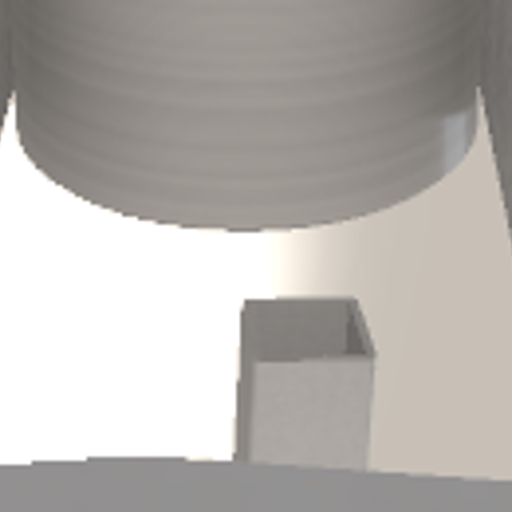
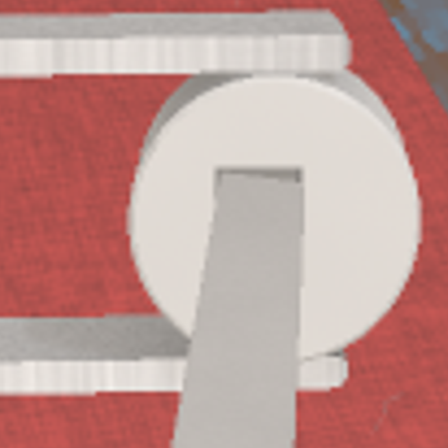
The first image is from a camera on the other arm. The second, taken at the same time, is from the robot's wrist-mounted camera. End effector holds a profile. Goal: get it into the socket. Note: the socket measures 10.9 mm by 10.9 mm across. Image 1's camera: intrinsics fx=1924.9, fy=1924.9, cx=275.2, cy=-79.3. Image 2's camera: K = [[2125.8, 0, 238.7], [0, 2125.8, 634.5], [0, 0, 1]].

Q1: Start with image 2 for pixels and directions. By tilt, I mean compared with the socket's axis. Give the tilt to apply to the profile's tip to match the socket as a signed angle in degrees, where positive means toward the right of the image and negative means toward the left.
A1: -1.8°

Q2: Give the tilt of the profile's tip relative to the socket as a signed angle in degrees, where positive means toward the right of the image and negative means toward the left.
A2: +1.8°

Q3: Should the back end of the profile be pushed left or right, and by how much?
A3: Right, 1.8°

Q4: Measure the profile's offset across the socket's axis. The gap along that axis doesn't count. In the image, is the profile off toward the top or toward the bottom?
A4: Top

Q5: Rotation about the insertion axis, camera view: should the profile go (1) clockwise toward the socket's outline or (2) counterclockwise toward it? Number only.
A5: 2

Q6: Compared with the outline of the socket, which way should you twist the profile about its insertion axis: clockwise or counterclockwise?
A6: Twist it counterclockwise.

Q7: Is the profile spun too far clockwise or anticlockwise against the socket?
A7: clockwise

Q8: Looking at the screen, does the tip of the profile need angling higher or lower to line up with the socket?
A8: Lower

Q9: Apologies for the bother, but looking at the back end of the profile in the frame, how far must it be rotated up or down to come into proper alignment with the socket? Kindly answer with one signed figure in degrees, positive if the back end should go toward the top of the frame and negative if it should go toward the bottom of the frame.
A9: +3.1°

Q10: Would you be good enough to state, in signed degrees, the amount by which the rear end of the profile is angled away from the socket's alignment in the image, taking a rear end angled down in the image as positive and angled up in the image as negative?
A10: +3.1°
